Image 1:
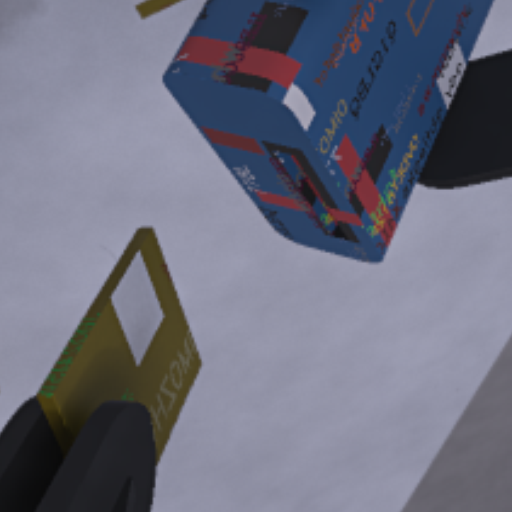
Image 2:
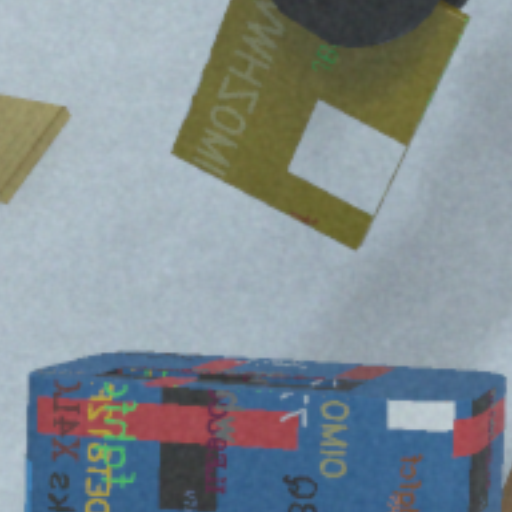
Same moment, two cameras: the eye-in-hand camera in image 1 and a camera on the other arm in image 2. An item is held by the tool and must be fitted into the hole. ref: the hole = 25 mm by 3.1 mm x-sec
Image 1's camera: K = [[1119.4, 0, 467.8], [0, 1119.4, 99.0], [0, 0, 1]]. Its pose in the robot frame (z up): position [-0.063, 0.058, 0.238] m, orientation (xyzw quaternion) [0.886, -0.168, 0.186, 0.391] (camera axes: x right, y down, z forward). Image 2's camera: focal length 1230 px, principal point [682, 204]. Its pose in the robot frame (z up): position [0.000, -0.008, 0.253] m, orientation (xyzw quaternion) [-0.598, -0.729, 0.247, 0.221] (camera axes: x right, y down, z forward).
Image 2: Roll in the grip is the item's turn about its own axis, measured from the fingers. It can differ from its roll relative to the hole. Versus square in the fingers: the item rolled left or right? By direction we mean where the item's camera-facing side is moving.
Right
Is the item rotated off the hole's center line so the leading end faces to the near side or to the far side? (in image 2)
Far side
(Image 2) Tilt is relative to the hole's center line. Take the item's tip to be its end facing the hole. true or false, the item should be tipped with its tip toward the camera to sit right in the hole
true
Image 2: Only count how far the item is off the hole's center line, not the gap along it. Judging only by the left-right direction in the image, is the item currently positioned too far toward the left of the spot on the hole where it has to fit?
No
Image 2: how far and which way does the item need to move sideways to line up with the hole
4 mm left
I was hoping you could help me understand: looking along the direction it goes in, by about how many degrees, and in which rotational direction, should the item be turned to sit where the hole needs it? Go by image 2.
4° clockwise
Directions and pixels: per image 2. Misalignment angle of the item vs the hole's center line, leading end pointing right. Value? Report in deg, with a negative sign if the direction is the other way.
-17
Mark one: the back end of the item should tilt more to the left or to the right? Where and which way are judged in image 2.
left
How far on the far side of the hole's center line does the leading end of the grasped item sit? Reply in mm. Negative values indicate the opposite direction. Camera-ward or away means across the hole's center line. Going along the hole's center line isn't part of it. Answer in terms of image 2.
15
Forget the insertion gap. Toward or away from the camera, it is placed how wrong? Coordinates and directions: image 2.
Too far away from the camera
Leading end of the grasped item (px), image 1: [171, 297]
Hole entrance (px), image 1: [313, 198]
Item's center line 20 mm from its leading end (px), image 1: [118, 399]
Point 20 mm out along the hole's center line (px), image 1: [251, 328]
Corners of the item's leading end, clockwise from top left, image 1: [138, 226], [153, 225], [202, 362], [189, 363]
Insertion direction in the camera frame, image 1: [0.34, -0.82, 0.46]
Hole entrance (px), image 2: [223, 377]
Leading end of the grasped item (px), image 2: [267, 200]
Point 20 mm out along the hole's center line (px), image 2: [229, 188]
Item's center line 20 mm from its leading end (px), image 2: [329, 57]
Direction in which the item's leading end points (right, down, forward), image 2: [-0.47, 0.80, 0.37]
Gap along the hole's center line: 18 mm
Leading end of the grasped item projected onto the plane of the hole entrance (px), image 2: [262, 355]
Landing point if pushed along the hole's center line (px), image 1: [230, 184]
